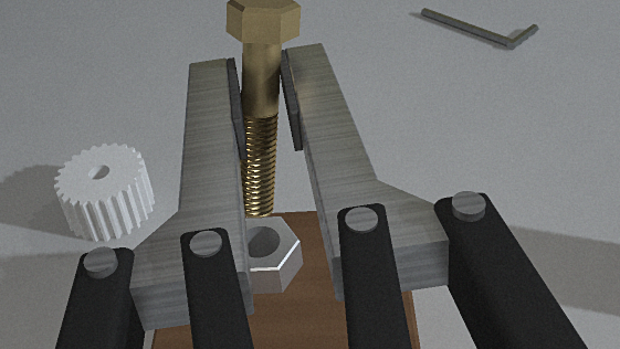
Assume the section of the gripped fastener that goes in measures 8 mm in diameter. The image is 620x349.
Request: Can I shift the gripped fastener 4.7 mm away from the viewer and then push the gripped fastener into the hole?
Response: Not yet. That move goes the wrong way. Tilt the gripped fastener's top 11 degrees to the left and 12 degrees toward the viewer, pivoting on its bottom. Move the gripped fastener 4.7 mm toward the viewer. Then slide it straight in.
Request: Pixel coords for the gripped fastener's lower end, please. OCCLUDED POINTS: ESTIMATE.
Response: (255, 209)
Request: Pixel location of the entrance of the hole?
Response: (259, 241)
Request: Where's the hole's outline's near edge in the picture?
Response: (262, 257)
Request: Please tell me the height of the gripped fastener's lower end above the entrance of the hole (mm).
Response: 5.0
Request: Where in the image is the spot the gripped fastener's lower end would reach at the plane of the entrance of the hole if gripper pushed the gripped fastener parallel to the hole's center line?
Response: (258, 225)
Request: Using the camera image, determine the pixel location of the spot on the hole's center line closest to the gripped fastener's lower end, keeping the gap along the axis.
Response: (256, 225)
